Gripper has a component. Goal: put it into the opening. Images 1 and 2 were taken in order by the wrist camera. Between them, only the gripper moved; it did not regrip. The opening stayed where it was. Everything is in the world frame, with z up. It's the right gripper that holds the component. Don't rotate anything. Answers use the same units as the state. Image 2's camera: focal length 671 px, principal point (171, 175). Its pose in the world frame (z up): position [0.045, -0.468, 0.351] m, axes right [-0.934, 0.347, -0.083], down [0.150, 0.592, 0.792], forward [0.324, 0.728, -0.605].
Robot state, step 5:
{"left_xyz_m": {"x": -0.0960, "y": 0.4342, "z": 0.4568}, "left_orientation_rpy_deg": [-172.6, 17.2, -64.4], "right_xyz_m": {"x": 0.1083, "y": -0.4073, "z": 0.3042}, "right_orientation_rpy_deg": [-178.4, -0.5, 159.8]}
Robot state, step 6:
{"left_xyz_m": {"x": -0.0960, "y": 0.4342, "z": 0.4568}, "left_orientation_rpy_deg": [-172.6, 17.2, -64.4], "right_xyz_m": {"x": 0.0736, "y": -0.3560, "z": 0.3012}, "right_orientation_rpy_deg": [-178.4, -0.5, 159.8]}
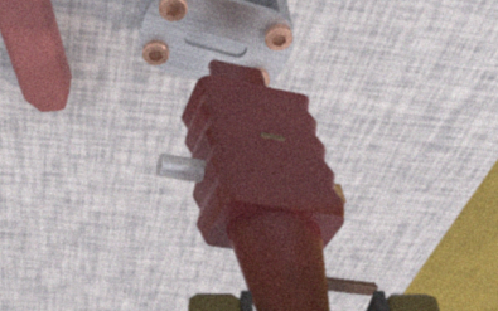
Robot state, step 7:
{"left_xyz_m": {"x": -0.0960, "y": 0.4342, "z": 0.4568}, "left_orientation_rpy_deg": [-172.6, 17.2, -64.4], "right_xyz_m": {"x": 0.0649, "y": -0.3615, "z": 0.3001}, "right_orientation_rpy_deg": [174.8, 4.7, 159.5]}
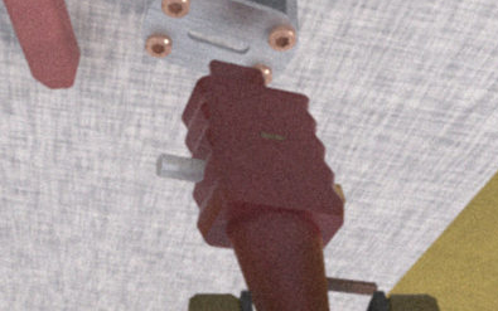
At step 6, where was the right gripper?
{"x": 0.0736, "y": -0.3560, "z": 0.3012}
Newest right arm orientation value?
[174.8, 4.7, 159.5]
